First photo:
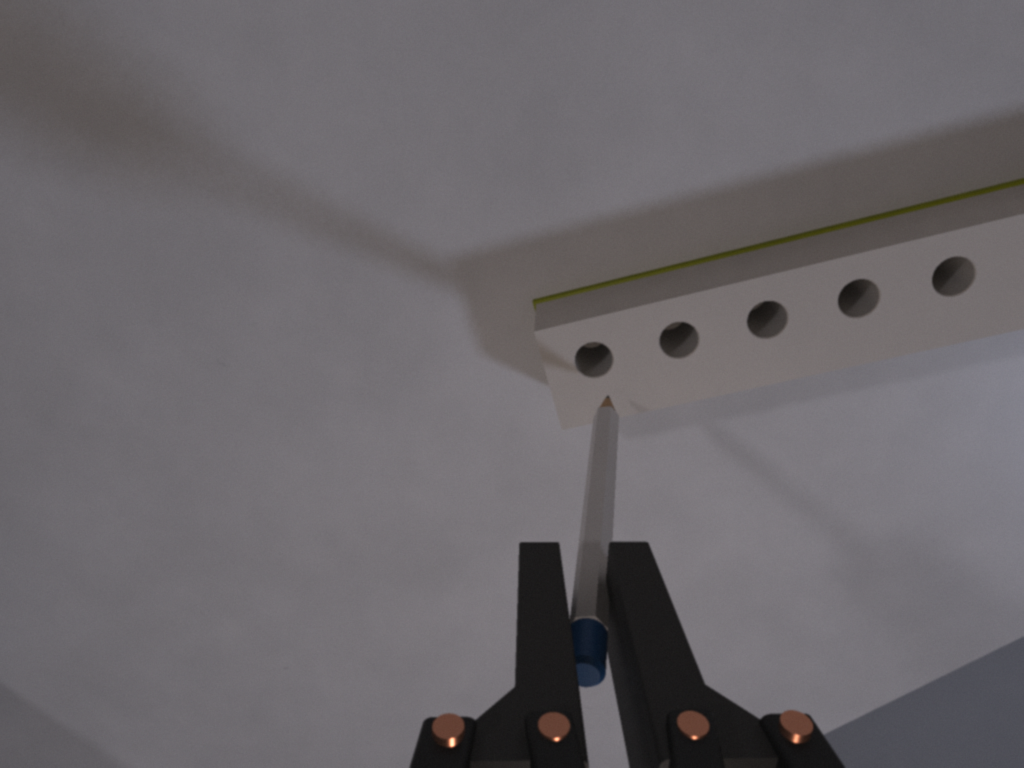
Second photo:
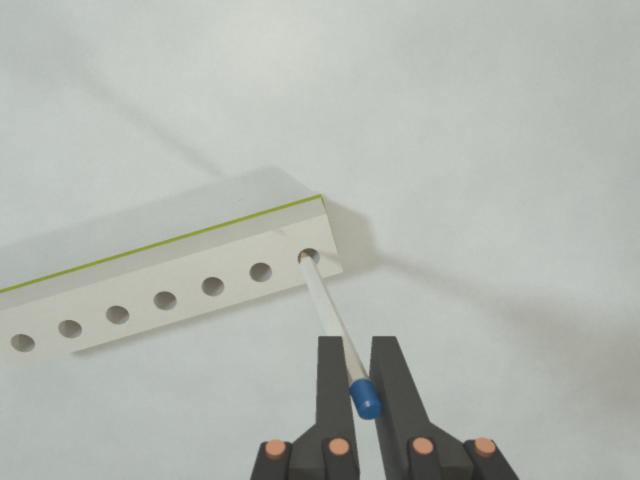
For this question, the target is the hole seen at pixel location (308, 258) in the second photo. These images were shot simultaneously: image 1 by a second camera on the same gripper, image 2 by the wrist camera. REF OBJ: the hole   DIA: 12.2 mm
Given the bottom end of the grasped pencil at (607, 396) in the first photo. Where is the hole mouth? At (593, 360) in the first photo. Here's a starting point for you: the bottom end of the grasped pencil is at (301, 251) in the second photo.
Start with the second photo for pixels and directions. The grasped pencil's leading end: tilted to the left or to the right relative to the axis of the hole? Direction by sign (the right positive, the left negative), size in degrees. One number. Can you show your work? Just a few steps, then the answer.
Leading end at (301, 251)
50 mm back along its center line: (322, 299)
If it were straight, that would be at (311, 301)
The difference has a component of 11.3 px to the right
At about 2.35 px/mm, that's 11.3 / 2.35 = 4.8 mm
Its tail end leans asin(4.8 / 50) = 6° that way, so its leading end points to the left
=> -6
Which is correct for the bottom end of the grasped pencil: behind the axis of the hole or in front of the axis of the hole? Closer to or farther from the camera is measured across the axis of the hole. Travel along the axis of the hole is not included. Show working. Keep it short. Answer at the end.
The second photo: leading end at (301, 251), hole at (308, 258)
The first photo: leading end at (607, 396), hole at (593, 360)
Let g be the gap along the axis, d the offset away from the second photo's camera, and s the offset to the right in the second photo
s ≈ -2.9 mm
In the second photo it looks -4.4 mm out along the axis: 0.45 g + 0.89 d + 0.01 s = -4.4
In the first photo it looks 11.9 mm out along the axis: 0.39 g - 0.92 d + 0.02 s = 11.9
Solving: g = 8.7 mm, d = -9.3 mm
=> In front
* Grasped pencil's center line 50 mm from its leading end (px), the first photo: (600, 480)
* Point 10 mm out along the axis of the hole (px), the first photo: (595, 372)
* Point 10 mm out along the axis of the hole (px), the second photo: (310, 266)
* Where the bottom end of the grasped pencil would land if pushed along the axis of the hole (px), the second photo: (300, 244)
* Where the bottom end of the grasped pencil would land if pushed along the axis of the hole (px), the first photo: (606, 384)
